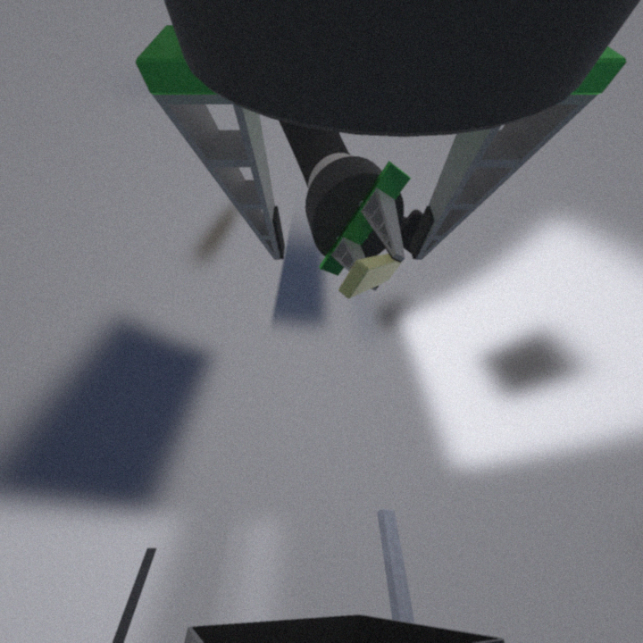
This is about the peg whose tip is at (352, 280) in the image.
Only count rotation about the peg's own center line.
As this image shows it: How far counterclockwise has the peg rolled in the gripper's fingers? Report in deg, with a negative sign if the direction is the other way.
+6
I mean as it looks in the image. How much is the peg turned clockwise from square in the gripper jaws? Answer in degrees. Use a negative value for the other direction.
-6
